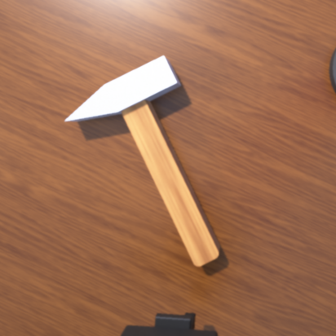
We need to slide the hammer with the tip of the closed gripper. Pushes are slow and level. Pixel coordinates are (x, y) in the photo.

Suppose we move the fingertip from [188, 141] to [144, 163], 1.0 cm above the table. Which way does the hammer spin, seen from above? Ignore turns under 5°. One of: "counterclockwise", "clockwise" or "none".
clockwise
